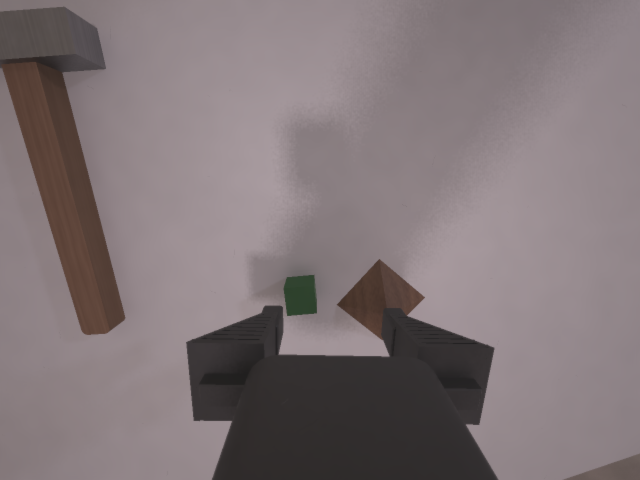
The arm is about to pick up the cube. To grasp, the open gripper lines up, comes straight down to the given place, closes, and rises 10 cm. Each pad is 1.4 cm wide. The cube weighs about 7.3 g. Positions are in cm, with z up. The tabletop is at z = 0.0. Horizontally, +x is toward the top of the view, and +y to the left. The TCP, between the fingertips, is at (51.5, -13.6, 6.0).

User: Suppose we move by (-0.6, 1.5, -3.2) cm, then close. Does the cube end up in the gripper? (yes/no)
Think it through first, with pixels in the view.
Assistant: Open fingertips: (265, 302) and (345, 304)
Their height above the table: 2.8 cm
Way in: clear.
Between the pads: nothing. They close 0.8 cm short of it.
Answer: no

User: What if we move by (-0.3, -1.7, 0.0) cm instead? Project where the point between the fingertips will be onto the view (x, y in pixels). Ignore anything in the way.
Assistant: (365, 325)

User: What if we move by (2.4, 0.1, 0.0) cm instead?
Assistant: (330, 276)
